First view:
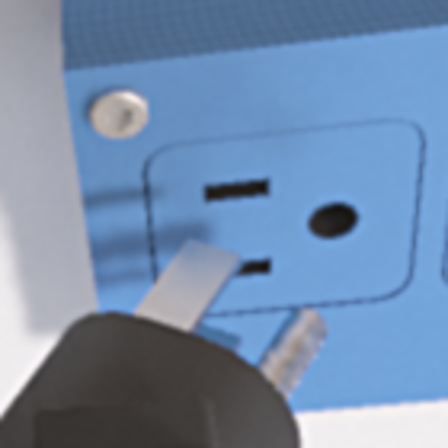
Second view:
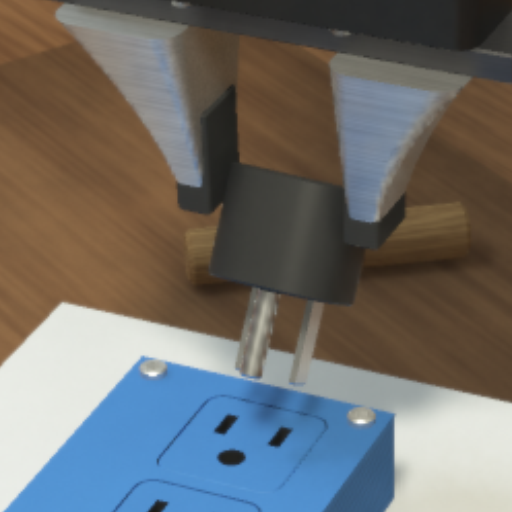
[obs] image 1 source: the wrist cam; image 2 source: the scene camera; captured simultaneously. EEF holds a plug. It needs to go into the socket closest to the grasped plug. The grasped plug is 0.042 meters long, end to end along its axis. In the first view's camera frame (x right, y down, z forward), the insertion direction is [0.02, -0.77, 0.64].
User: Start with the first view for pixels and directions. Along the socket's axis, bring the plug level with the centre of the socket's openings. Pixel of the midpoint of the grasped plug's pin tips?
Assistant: (247, 213)
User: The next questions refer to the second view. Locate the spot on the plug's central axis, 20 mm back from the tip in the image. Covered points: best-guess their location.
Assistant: (281, 284)
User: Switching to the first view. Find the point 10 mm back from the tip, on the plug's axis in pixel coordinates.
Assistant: (218, 366)
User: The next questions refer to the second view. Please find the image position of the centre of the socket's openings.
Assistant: (243, 443)
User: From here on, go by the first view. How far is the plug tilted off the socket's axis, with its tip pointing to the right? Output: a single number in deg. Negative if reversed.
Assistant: 31
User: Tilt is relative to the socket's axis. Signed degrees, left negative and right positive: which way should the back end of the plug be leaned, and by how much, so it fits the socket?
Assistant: +31°
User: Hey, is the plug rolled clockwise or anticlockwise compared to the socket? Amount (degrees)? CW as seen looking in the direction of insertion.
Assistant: 1° clockwise
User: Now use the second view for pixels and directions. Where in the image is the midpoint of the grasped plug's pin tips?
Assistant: (260, 377)
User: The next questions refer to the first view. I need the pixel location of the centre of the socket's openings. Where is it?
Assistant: (282, 226)
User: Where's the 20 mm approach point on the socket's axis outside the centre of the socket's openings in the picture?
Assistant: (302, 352)
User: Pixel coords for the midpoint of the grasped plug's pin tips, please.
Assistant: (259, 305)
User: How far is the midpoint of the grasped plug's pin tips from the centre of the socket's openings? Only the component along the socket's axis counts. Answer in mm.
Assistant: 15 mm
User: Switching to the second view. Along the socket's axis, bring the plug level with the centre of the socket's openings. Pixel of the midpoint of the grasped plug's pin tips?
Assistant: (262, 436)
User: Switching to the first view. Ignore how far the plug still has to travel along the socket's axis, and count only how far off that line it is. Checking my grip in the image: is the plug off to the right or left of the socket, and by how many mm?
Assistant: Left, 4 mm
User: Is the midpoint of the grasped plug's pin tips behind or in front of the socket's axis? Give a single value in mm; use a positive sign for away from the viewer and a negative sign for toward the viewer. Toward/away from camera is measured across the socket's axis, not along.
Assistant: -3
